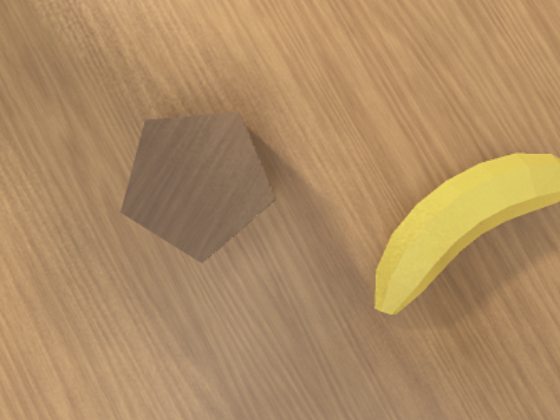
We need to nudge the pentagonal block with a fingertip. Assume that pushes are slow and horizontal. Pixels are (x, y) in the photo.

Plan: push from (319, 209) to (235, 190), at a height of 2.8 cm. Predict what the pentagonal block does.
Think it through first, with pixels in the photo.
In the photo, it goes mostly left.
The center of mass is at (202, 182).
The push's line passes through the center of mass.
Pushing left, through the center of mass, slides it with almost no turn.
Answer: It slides along with almost no turn.
